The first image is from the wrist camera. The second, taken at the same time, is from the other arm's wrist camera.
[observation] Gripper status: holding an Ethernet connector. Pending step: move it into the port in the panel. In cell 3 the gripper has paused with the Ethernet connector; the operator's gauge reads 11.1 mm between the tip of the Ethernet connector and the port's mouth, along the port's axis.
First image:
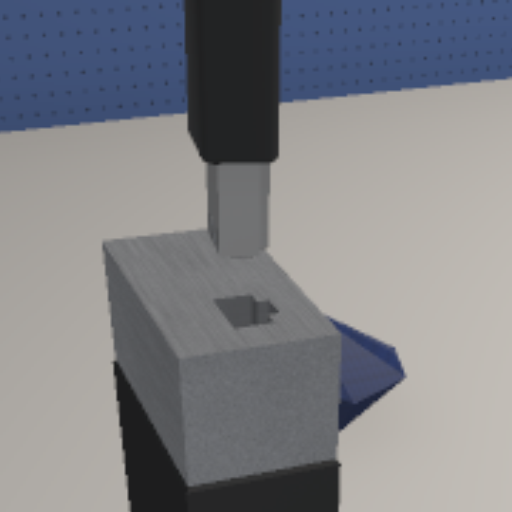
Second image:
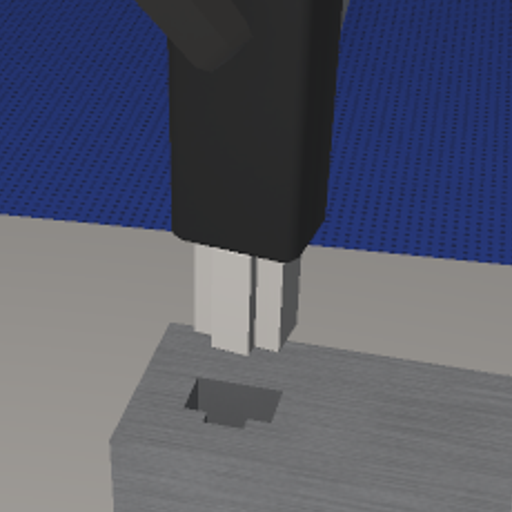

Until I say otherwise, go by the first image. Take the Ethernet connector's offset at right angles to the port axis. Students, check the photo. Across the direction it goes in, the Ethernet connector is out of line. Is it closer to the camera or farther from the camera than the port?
Farther

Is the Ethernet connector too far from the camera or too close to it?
Too far from the camera, by 0.8 mm.

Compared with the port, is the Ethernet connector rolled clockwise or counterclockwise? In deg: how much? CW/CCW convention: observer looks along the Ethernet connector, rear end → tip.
8 degrees clockwise

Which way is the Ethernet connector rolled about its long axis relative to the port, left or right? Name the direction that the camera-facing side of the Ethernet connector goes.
Left
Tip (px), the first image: (233, 244)
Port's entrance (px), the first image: (242, 311)
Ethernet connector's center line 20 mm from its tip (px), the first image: (232, 113)
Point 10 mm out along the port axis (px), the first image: (241, 253)
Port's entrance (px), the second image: (233, 399)
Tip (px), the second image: (246, 329)
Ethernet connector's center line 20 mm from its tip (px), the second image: (249, 191)
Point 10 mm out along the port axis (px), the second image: (235, 339)
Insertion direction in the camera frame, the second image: [0.02, 0.72, 0.70]
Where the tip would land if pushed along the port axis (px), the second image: (243, 396)
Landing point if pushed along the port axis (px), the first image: (235, 309)
